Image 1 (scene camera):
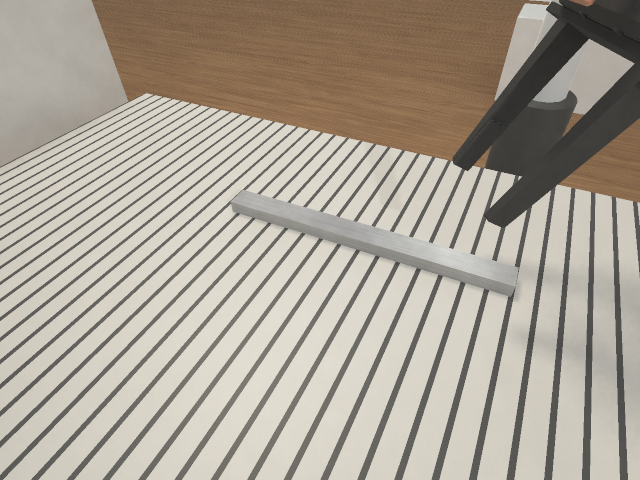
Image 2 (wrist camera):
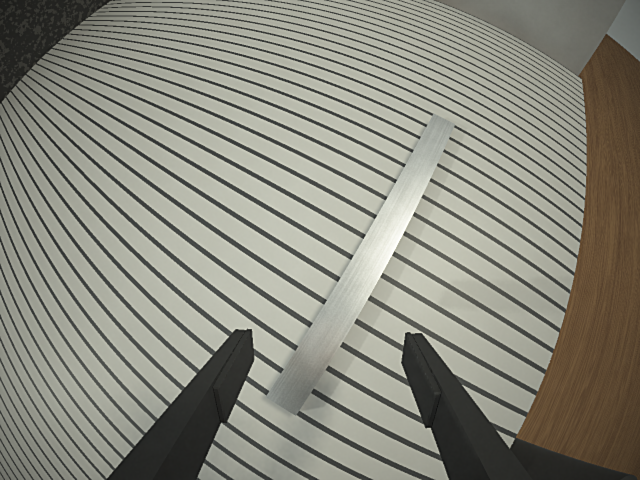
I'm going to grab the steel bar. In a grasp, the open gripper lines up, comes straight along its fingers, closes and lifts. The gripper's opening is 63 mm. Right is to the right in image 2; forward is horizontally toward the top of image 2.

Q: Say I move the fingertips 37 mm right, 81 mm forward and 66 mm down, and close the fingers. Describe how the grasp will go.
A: It slips out as the fingers close.

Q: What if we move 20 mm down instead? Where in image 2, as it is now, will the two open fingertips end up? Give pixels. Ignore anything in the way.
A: [263, 345] and [393, 347]

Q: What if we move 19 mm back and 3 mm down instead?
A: [254, 387] and [402, 390]
